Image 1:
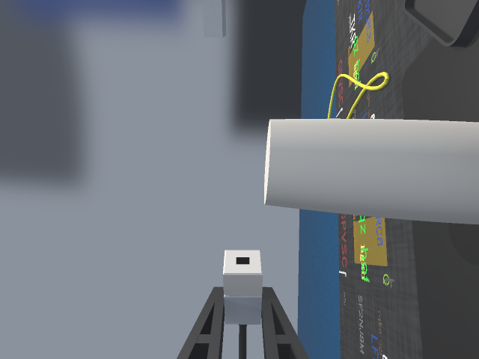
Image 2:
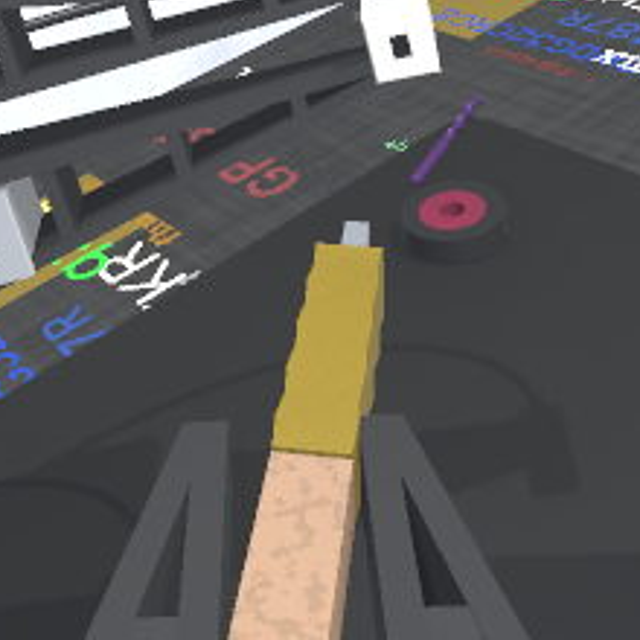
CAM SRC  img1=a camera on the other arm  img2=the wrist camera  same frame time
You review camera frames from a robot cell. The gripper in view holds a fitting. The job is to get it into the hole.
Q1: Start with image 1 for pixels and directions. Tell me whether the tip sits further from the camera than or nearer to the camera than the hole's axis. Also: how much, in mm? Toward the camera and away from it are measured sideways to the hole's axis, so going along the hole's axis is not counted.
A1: 5.6 mm nearer
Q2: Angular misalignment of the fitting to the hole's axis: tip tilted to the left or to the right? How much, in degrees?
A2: 0 degrees
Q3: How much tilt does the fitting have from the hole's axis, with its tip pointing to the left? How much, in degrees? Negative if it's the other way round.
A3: 0
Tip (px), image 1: (215, 36)
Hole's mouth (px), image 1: (242, 260)
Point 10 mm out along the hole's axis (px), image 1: (242, 235)
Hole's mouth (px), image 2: (400, 46)
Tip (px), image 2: (357, 235)
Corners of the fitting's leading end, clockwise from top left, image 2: (345, 220), (369, 221), (369, 249), (346, 248)
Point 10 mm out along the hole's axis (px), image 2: (402, 71)
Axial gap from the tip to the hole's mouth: 63.3 mm
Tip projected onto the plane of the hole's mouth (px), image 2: (359, 24)
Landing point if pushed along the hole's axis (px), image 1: (225, 274)
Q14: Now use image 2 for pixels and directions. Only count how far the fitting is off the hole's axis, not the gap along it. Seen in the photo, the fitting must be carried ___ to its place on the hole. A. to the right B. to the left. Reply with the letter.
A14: A
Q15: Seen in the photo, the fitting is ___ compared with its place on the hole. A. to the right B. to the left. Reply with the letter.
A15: B
